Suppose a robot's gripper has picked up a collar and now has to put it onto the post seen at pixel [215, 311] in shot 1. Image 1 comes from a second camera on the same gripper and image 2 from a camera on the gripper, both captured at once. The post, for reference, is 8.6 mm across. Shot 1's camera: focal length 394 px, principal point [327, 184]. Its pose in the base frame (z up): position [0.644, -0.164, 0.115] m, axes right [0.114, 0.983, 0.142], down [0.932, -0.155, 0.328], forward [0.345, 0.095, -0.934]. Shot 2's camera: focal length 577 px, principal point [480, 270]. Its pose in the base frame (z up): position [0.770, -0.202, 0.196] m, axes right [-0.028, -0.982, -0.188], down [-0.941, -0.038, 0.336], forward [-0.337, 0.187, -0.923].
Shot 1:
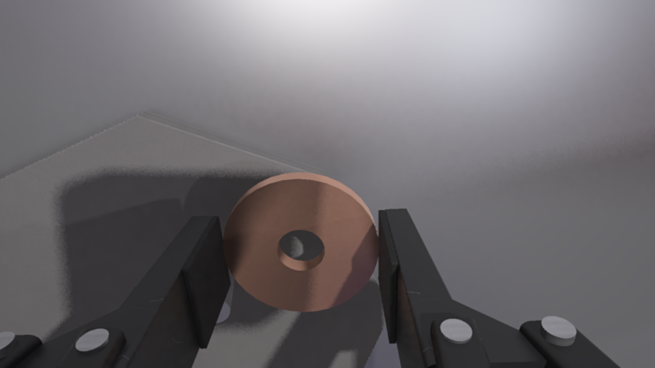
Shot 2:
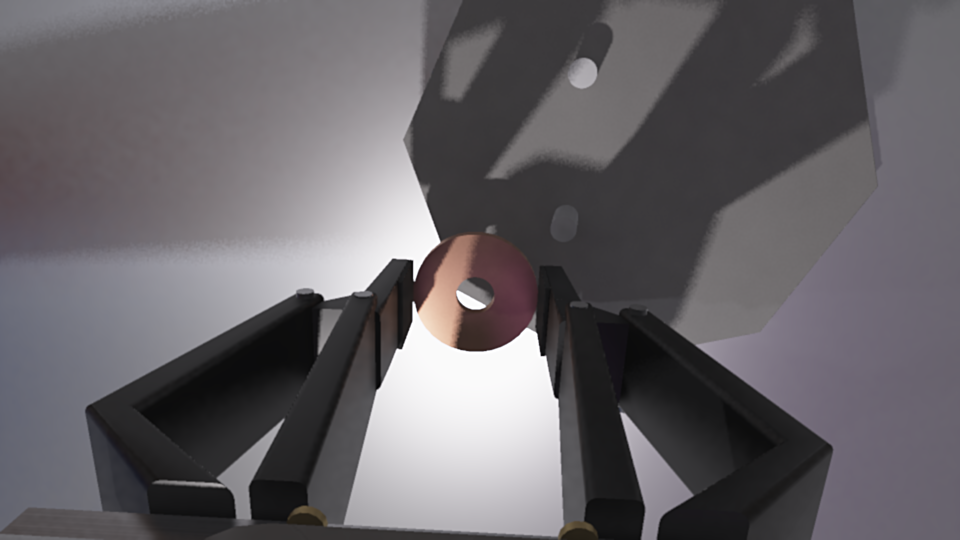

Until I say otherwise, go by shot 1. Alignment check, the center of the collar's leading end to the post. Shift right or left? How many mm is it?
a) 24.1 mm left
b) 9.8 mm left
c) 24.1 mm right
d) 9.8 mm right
a
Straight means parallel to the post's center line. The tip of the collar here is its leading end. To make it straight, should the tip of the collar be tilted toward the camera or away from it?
The tip should be tilted 5° away from the camera.
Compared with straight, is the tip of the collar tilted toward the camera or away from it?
The tip is tilted 5° toward the camera.
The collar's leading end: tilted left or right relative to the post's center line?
Right
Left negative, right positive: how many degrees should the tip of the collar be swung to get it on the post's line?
-8°
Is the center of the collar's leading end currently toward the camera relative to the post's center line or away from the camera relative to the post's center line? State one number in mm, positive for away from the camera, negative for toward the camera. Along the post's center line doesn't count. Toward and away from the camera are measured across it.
-27.0
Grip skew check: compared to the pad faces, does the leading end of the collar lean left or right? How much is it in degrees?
0°
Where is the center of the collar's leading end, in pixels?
[302, 241]
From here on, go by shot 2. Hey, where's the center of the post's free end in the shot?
[563, 229]
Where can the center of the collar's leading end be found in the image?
[475, 291]
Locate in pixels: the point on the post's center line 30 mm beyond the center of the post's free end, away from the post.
[557, 258]
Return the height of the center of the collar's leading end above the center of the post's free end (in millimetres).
5.2 mm
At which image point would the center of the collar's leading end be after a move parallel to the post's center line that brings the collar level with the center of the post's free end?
[478, 285]
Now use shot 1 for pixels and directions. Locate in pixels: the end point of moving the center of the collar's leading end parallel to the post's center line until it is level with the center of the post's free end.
[300, 233]
